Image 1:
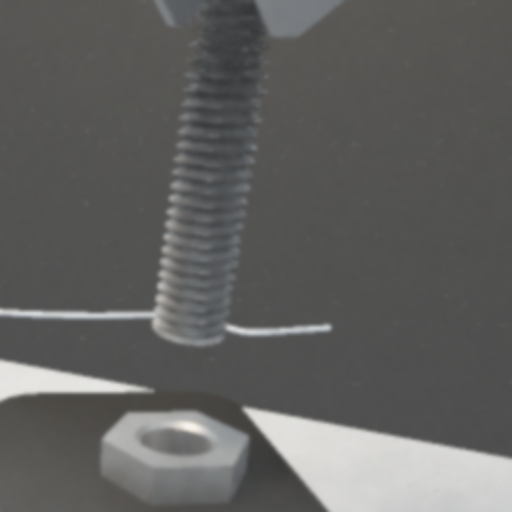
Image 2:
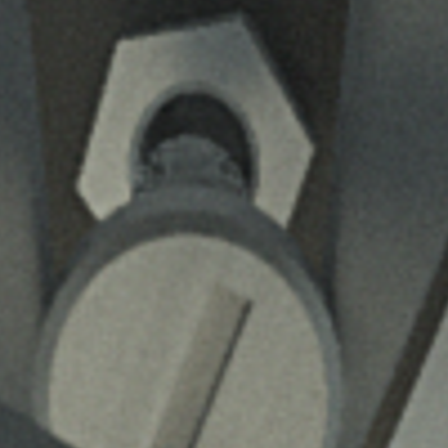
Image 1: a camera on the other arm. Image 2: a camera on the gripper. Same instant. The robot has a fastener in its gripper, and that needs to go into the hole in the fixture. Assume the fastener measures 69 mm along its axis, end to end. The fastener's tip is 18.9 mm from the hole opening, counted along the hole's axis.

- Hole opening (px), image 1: (176, 437)
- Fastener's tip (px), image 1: (188, 332)
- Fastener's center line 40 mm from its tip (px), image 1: (227, 69)
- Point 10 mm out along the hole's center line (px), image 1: (181, 381)
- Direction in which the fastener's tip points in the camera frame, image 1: [-0.10, 0.92, 0.37]
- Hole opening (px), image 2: (194, 168)
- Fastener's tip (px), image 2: (188, 210)
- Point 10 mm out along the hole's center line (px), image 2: (185, 188)
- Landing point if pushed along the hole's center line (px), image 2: (205, 172)
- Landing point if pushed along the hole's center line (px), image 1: (179, 440)
